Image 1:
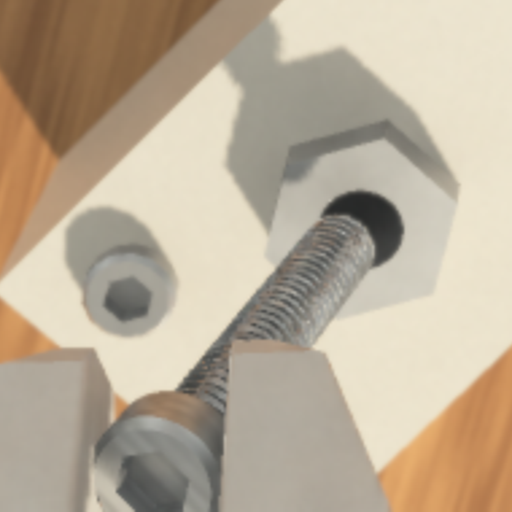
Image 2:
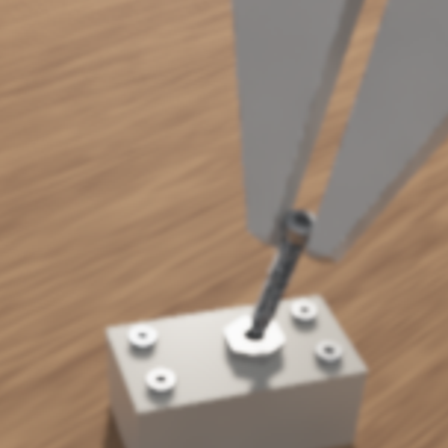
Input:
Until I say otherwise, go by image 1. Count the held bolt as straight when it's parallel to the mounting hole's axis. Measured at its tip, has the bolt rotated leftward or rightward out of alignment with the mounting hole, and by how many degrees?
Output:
Rightward, 14°
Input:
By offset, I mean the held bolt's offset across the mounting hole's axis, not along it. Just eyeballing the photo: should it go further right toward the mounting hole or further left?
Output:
It should go further right.
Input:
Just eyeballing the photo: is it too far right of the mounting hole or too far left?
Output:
It's too far left.
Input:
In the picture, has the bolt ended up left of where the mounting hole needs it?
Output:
Yes
